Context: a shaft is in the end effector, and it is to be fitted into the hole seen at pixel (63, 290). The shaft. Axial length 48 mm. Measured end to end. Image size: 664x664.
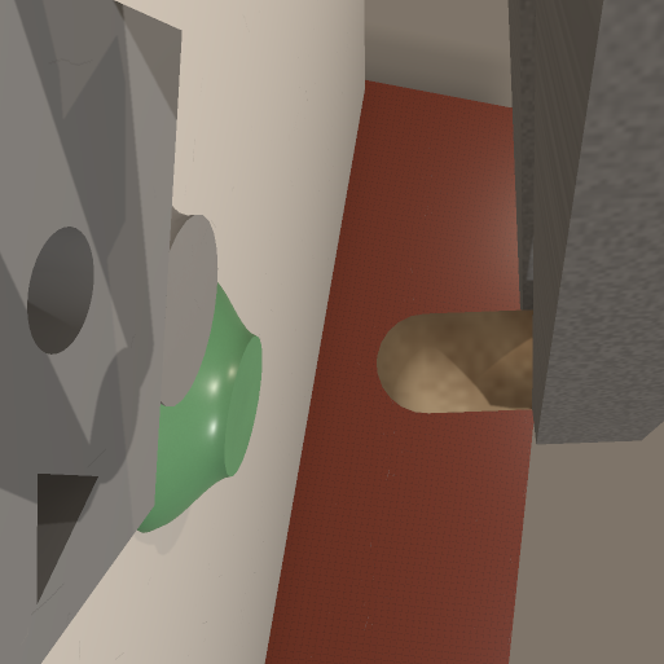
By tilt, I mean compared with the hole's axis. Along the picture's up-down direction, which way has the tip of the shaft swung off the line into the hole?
Downward
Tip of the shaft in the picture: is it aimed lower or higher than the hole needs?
lower
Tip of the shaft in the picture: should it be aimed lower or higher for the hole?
higher
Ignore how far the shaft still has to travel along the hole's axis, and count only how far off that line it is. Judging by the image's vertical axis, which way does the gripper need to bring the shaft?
Up
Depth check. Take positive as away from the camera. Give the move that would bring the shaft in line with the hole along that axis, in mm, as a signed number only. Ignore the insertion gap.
-19.2
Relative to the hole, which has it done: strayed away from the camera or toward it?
away
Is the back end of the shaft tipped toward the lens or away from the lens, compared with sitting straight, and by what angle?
Toward the lens, 7°
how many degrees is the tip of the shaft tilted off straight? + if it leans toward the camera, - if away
-7°
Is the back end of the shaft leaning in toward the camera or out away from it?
toward
